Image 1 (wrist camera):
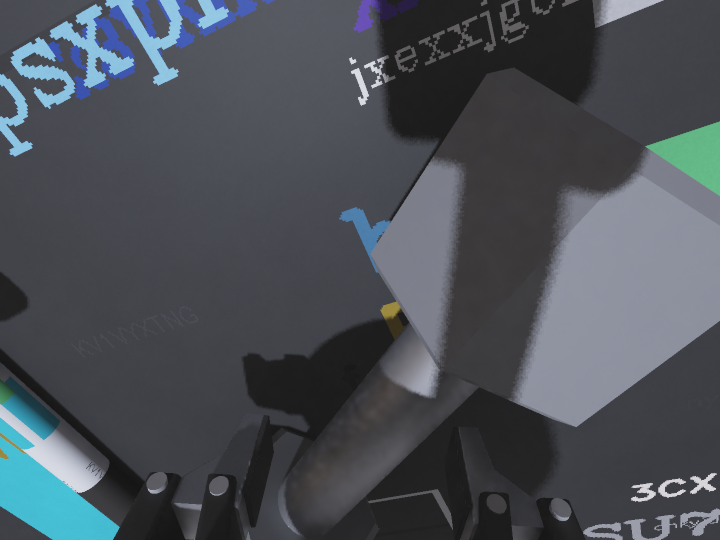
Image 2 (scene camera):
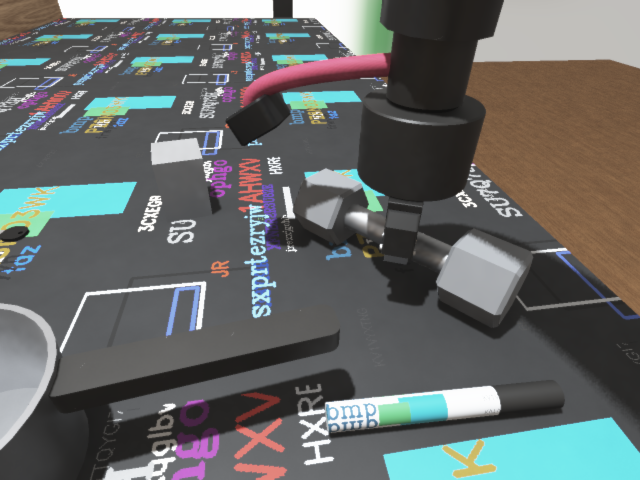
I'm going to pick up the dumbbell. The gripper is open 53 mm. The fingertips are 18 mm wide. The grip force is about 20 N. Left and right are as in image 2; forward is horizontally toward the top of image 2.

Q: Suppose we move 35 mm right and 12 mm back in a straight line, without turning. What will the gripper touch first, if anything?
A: The dumbbell
